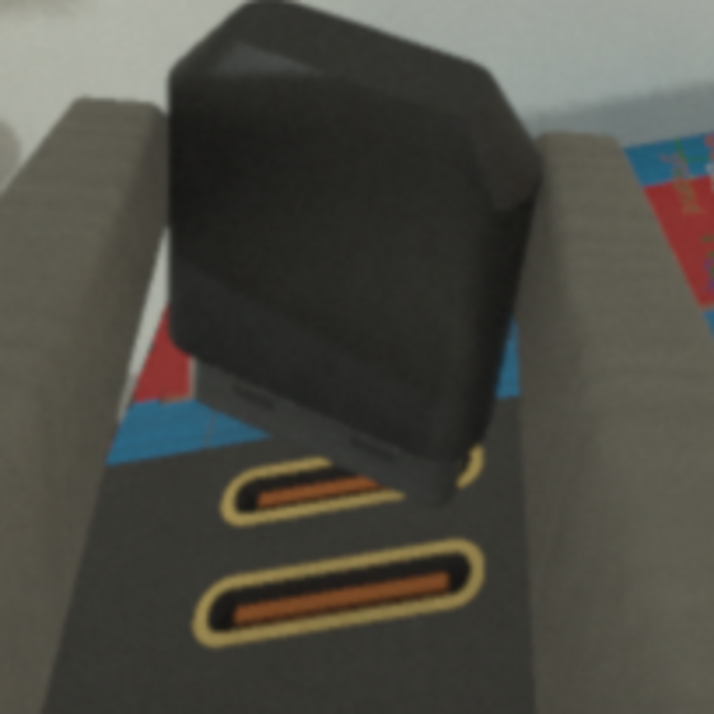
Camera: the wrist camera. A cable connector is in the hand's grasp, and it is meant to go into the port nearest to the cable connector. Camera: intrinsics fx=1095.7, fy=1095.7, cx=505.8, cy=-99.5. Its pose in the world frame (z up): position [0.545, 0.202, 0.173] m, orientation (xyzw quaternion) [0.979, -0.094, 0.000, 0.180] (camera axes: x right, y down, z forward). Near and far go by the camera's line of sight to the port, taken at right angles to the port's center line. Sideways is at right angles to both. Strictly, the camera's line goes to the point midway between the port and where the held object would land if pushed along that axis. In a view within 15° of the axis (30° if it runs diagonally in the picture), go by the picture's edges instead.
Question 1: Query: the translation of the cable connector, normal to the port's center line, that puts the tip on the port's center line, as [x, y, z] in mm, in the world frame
[-3.9, 0.0, -1.5]
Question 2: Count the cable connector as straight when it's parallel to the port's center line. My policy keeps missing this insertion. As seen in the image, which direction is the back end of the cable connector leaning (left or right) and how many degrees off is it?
Right, 14.5 degrees
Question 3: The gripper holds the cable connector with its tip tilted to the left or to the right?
The tip is tilted to the left.
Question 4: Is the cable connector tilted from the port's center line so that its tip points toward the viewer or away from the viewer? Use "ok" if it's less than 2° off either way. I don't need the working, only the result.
Away
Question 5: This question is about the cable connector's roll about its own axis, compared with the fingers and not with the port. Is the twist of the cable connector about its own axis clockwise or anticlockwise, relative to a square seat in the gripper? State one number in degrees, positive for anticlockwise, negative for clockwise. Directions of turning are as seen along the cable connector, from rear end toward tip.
-23.7
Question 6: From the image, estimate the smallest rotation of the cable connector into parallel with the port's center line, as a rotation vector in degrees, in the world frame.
[-7, 0, 18]
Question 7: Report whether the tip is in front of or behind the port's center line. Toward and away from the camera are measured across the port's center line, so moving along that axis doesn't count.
In front
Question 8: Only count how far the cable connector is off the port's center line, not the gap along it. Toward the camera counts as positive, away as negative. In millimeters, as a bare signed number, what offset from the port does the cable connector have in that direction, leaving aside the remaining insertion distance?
2.8
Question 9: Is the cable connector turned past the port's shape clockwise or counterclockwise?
clockwise
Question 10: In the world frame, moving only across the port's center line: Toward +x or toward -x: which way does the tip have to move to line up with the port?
-x
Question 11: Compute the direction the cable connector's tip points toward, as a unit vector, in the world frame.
[-0.31, -0.94, -0.11]
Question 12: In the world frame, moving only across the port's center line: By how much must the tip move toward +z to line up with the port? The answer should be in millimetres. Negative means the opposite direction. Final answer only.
-1.5
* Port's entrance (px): [338, 591]
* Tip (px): [321, 434]
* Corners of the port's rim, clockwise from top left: [213, 590], [471, 547], [471, 593], [202, 637]
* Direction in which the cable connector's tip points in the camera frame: [-0.14, 0.88, 0.45]
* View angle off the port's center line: 40.7°
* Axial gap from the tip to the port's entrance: 21.9 mm
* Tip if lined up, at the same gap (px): [283, 428]
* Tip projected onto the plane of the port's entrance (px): [375, 599]
